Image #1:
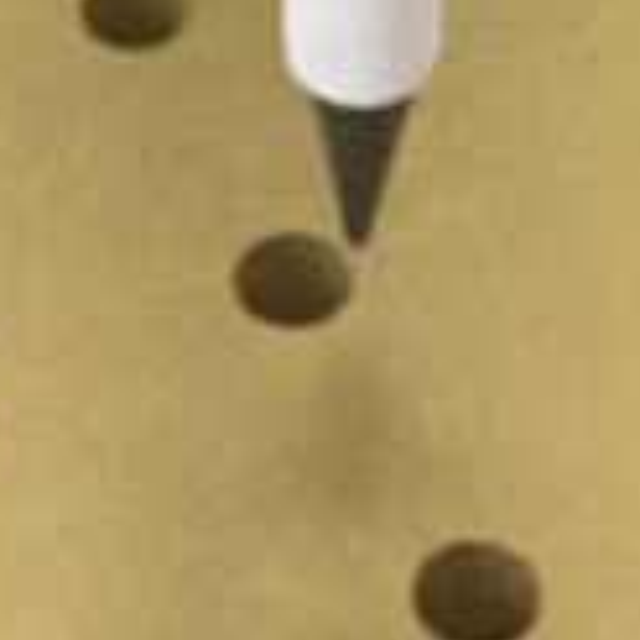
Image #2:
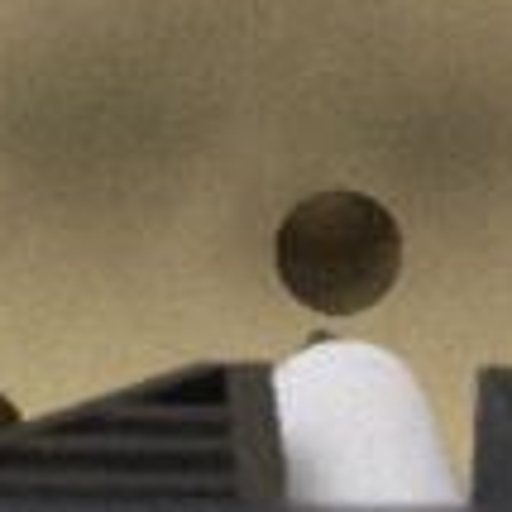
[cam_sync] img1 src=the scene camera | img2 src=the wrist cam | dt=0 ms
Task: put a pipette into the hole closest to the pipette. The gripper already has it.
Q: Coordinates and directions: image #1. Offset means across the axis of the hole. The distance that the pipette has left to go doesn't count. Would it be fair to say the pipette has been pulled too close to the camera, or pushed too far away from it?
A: pulled

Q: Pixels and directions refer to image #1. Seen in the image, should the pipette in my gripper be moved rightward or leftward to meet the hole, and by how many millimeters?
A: Leftward, 6 mm

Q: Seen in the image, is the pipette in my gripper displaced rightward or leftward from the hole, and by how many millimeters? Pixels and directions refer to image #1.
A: Rightward, 6 mm
